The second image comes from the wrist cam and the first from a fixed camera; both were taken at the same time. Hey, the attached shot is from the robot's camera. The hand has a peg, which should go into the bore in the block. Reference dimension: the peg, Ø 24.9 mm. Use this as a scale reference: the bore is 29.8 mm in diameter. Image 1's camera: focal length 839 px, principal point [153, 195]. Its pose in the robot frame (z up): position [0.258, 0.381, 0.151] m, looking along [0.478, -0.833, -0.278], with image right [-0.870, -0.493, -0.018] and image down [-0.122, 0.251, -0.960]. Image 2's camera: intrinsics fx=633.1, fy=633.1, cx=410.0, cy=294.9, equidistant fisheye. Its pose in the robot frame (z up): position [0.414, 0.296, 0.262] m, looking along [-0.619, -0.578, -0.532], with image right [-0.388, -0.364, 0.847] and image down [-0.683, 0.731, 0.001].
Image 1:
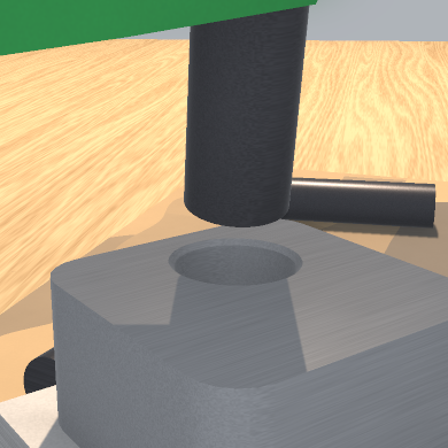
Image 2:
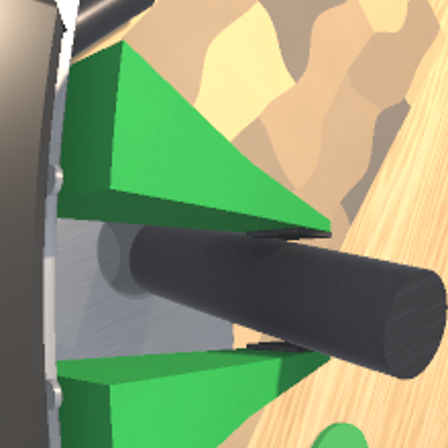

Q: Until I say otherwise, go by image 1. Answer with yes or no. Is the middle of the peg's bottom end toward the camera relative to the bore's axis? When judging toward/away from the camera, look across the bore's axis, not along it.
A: yes

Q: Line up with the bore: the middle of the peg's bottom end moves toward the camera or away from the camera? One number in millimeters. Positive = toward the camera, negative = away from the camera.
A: -2.6

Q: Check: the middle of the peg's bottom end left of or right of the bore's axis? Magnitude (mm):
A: right, 0.2 mm

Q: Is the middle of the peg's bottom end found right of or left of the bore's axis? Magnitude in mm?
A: right, 0.2 mm

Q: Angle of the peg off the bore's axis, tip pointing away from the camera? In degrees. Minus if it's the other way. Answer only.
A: 11

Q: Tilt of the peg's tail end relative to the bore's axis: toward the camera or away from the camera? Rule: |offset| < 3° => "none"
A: toward

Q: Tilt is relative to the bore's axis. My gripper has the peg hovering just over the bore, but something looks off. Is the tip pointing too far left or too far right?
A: Too far left.
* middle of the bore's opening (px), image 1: [235, 260]
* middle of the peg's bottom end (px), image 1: [236, 201]
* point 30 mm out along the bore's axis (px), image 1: [236, 140]
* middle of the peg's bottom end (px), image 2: [161, 256]
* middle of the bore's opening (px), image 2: [137, 250]
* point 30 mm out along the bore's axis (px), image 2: [190, 246]
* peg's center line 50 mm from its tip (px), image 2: [267, 285]
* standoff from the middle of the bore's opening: 15.7 mm
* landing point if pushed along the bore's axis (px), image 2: [135, 258]
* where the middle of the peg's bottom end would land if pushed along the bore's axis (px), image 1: [235, 263]

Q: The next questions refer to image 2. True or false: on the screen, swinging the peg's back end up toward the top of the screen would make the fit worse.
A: False

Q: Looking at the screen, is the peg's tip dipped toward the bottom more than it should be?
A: No
